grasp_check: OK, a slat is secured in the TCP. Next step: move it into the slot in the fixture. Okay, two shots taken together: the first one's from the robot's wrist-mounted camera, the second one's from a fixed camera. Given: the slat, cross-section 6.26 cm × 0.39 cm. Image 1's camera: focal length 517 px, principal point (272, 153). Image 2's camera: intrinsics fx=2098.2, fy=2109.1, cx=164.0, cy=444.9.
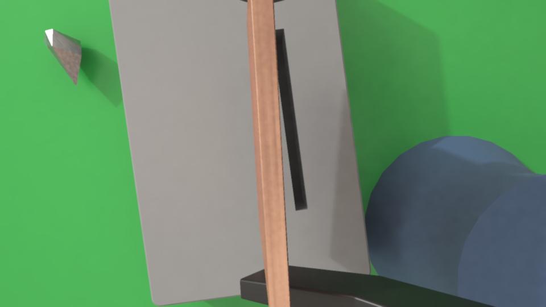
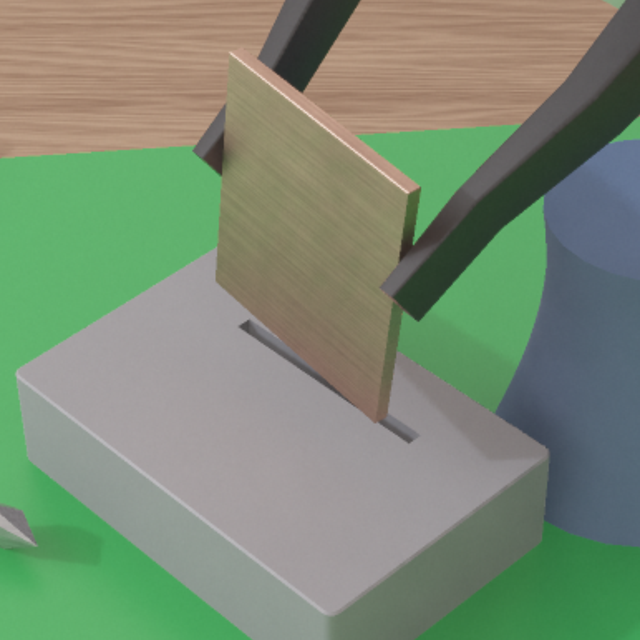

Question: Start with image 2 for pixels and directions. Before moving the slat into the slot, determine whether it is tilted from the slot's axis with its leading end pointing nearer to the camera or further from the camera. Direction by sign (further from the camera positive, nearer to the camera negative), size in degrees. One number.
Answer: +2.0

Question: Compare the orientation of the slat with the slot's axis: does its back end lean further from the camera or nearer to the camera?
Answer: nearer

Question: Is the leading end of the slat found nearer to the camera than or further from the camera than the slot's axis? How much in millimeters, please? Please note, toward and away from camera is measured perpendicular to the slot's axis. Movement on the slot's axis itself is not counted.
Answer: 7.7 mm nearer

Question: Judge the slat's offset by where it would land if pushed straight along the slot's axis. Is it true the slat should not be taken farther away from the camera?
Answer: No

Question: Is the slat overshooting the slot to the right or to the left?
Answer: left

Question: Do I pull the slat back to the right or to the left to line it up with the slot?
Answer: right

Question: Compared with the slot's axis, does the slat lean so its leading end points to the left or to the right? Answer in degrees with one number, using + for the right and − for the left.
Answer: -5.1

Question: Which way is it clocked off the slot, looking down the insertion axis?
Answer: Clockwise
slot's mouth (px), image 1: (289, 120)
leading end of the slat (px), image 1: (259, 125)
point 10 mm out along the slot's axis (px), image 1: (290, 119)
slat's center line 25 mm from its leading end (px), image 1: (261, 130)
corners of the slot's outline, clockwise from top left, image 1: (271, 30), (283, 28), (307, 209), (295, 210)
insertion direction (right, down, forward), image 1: [0.00, -0.03, 1.00]
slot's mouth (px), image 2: (326, 379)
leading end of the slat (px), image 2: (298, 347)
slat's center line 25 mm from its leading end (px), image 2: (306, 272)
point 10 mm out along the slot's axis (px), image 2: (326, 350)
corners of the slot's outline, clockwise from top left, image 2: (237, 326), (249, 319), (421, 435), (409, 443)
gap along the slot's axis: 17.8 mm
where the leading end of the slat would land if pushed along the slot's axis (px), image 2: (299, 400)
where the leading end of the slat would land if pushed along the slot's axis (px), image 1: (260, 126)
